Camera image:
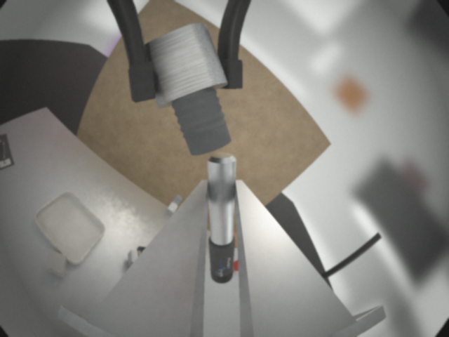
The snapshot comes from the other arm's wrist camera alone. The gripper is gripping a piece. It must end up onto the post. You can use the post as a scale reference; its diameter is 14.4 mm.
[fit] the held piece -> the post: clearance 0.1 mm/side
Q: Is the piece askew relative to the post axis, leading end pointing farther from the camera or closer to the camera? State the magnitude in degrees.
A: closer, 1 degree
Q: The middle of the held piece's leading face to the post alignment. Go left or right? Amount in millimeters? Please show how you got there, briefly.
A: Leading end at (211, 146), post at (221, 155)
Gap along the axis ≈ 4.2 mm
Pushed straight on, it lands at (211, 154)
Its miss has a component of 10.6 px left
Scale that way ≈ 2.0 px/mm
Offset = 10.6 / 2.0 = 5.3 mm
Final answer: right, 5.3 mm
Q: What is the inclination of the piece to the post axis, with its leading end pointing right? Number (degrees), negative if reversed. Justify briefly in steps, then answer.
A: Leading end at (211, 146)
50 mm back along its center line: (178, 53)
If it were straight, that would be at (210, 46)
The difference has a component of 32.3 px left
At about 2.09 px/mm, that's 32.3 / 2.09 = 15.5 mm
Its tail end leans asin(15.5 / 50) = 18° that way, so its leading end points right
Final answer: +18
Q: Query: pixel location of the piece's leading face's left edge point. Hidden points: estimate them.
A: (191, 153)
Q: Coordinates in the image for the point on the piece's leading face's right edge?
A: (231, 140)
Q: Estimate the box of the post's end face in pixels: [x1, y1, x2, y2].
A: [211, 152, 232, 158]
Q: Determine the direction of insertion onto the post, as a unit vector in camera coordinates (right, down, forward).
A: [0.00, 0.94, 0.35]
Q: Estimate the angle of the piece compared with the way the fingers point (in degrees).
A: 19 degrees
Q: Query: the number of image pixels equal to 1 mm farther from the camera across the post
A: 0.6
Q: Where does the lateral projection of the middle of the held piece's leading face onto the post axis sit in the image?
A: (221, 146)
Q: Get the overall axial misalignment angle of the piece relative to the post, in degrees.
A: 18 degrees
